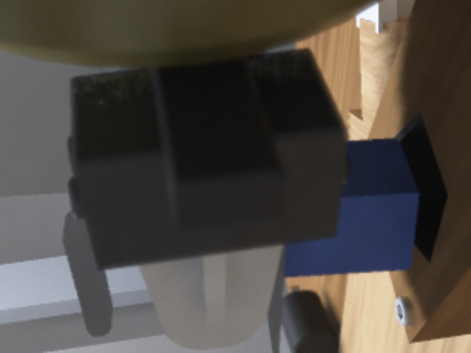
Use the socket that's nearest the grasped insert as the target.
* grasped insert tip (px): [399, 207]
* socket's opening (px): [415, 187]
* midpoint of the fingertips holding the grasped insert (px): [195, 231]
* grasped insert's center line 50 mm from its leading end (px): [142, 223]
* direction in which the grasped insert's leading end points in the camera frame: [1.00, -0.06, 0.02]
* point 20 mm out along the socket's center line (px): [311, 201]
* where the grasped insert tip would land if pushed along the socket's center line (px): [409, 205]
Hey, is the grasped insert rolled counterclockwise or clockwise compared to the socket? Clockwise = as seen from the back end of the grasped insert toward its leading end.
counterclockwise
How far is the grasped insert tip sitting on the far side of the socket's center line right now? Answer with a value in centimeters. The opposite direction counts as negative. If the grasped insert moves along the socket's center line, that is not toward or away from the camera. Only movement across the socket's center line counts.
0.45
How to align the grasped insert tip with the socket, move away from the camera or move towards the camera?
towards
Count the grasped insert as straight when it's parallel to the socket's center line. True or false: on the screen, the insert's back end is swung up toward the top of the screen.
True
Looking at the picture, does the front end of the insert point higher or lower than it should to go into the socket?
lower
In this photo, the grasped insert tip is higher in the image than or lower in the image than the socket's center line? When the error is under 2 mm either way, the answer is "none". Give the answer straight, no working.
lower
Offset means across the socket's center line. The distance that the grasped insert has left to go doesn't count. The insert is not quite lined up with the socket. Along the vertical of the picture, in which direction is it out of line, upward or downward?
Downward
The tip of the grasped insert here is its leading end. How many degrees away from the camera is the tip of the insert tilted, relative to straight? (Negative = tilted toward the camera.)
-3°
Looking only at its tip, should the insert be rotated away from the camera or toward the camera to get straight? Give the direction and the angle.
Away from the camera, 3°
